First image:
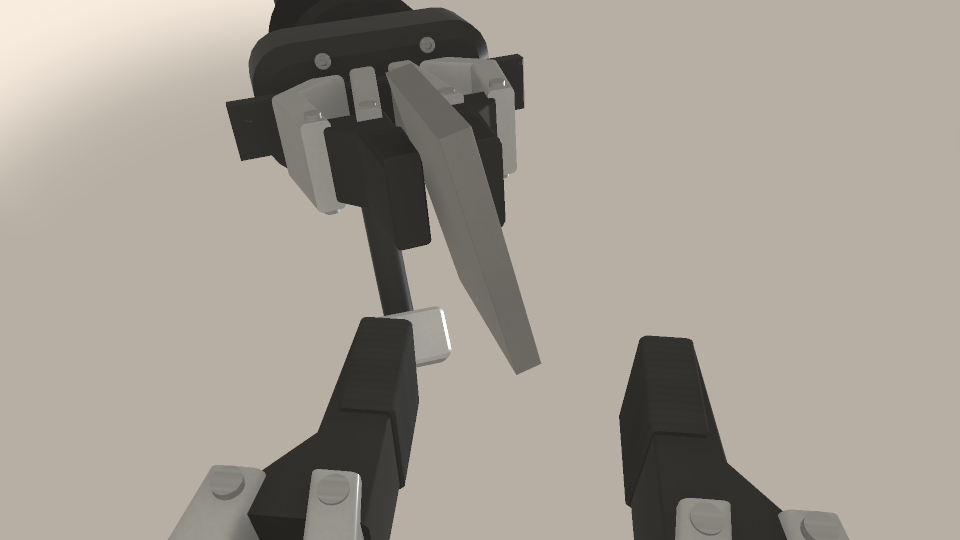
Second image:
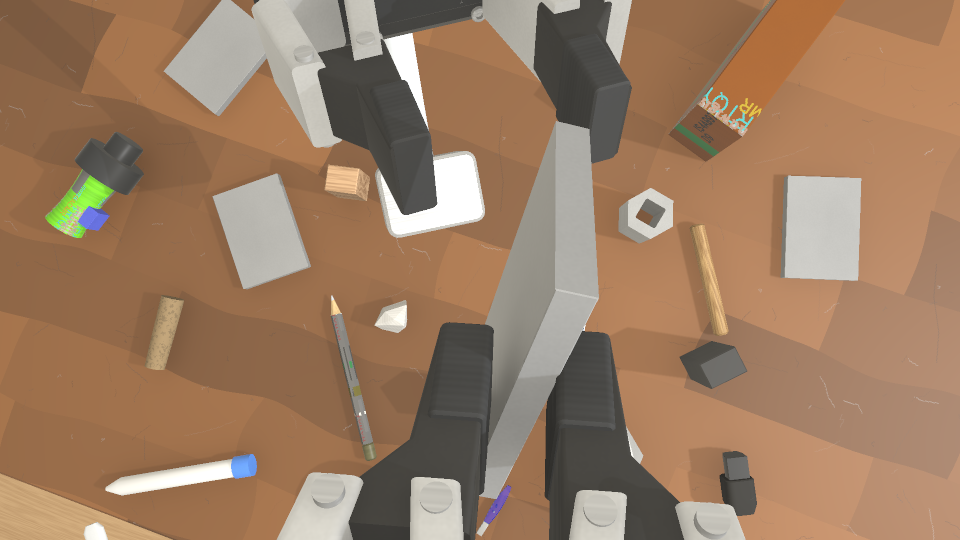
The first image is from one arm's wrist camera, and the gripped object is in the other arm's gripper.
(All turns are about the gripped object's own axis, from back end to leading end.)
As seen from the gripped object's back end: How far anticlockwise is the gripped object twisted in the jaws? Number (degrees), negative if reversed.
-12

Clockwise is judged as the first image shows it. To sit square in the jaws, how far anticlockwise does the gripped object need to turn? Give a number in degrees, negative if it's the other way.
-12

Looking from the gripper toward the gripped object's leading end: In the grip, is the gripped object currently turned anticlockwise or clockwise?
Clockwise

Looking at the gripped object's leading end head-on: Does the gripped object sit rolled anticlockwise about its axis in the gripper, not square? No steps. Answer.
Yes
